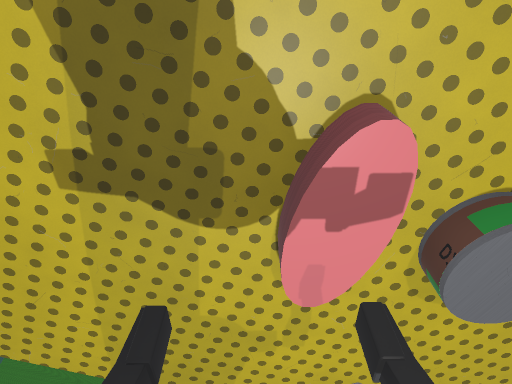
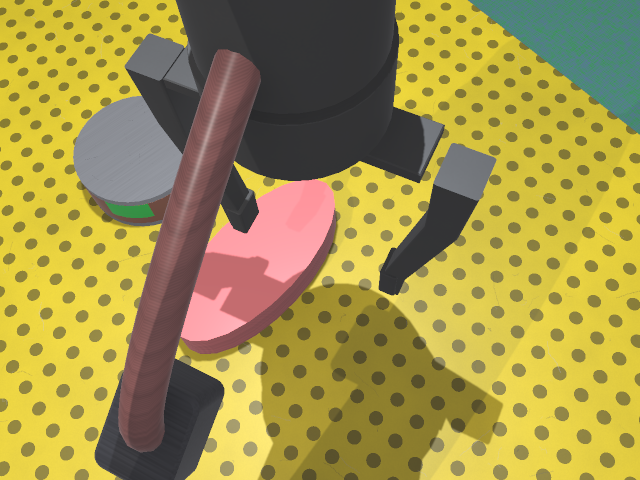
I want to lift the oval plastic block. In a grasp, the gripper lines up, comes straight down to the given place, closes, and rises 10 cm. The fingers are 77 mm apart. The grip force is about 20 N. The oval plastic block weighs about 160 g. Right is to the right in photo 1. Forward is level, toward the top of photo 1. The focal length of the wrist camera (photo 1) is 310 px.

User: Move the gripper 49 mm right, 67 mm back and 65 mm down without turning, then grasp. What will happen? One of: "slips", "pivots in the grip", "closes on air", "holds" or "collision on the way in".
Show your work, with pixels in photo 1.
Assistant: Open fingertips: (274, 298) and (384, 296)
Their height above the table: 21 mm
Way in: clear.
The fingers overlap it by 7 mm from their tips.
They meet a corner or a slope.
That's too steep for friction to hold.
Answer: slips

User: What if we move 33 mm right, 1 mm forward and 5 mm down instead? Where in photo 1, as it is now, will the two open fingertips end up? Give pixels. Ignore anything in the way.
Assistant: (250, 305) and (431, 302)

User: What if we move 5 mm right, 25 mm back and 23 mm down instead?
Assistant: (196, 309) and (345, 306)

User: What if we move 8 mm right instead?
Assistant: (190, 317) and (377, 314)

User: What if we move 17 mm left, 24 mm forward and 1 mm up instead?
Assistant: (113, 276) and (323, 273)

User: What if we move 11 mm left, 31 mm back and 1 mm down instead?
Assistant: (155, 358) and (321, 355)

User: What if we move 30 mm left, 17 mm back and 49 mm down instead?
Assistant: (141, 263) and (275, 261)
